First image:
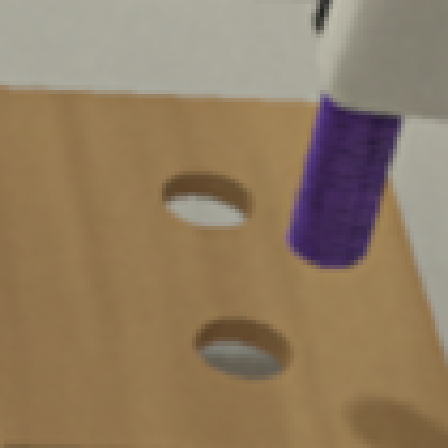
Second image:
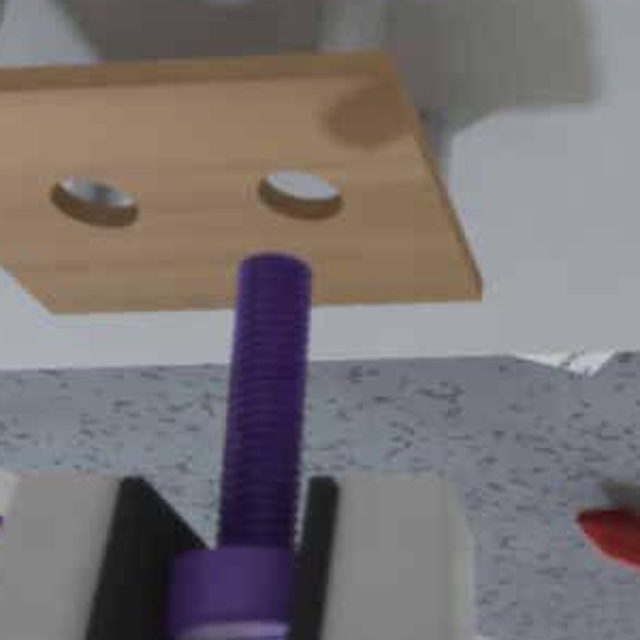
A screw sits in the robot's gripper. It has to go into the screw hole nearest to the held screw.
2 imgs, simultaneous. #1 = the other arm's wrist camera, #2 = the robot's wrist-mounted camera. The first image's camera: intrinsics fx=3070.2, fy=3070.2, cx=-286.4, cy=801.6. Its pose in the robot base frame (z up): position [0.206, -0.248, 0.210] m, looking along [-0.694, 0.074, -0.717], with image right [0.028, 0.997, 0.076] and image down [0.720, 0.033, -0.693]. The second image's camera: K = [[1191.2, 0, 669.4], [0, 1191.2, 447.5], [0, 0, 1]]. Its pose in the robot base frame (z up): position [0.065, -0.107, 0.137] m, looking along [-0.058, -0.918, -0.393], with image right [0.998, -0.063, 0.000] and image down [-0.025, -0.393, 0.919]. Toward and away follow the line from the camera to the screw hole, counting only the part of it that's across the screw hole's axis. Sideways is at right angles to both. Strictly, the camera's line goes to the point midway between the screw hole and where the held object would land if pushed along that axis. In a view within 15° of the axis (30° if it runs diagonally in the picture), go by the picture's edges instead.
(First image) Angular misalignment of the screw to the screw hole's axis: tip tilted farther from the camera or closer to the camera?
Farther
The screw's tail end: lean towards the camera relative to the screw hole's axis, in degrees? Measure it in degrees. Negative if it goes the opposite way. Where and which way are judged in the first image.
+3.7
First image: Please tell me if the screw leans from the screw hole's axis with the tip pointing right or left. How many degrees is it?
Right, 0.3 degrees
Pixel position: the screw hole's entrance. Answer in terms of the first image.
[244, 348]
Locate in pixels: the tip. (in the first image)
[326, 244]
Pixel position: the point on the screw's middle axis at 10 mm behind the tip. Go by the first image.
[356, 129]
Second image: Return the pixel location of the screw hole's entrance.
[300, 197]
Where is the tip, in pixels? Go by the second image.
[276, 269]
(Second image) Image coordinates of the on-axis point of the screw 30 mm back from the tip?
[250, 629]
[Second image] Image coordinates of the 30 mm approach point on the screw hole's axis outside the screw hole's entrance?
[254, 517]
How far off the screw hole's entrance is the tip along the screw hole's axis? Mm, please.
10 mm
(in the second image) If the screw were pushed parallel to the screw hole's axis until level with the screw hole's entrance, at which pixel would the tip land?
[291, 170]
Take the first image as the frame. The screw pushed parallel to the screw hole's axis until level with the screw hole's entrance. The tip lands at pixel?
[297, 355]
